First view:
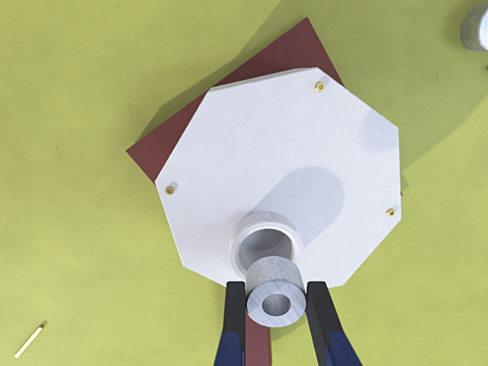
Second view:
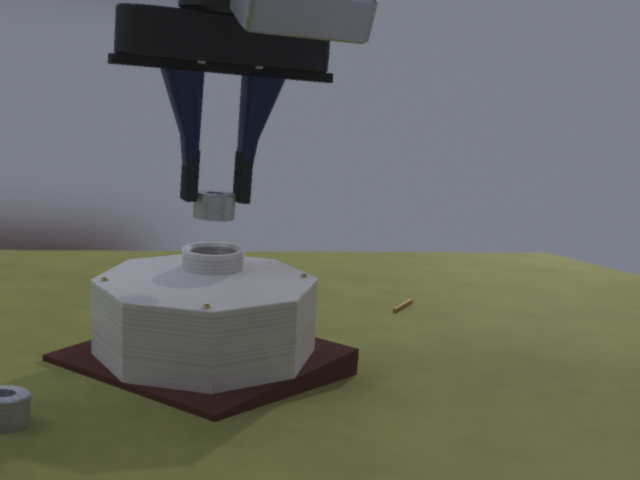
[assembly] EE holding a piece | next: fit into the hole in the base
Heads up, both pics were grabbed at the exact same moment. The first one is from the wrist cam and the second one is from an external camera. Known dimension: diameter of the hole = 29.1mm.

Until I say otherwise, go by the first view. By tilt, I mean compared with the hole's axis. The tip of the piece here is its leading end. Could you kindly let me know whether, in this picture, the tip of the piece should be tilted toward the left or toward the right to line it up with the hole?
The tip should be tilted toward the left.
